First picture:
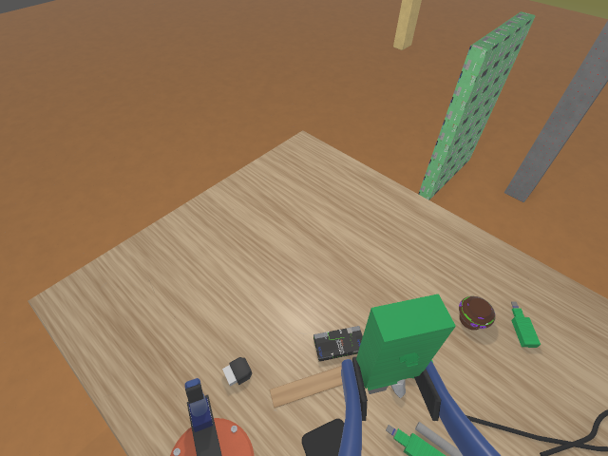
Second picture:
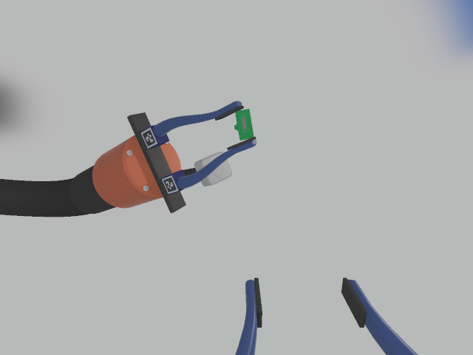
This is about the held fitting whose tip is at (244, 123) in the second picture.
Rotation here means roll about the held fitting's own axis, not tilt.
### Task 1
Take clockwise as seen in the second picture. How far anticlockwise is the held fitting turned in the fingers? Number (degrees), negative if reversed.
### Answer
-12.6
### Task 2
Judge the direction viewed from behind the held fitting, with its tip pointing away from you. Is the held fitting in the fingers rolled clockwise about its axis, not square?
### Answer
No
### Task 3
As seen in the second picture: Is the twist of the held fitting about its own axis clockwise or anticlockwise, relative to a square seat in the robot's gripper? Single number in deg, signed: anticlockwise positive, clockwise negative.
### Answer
-12.6
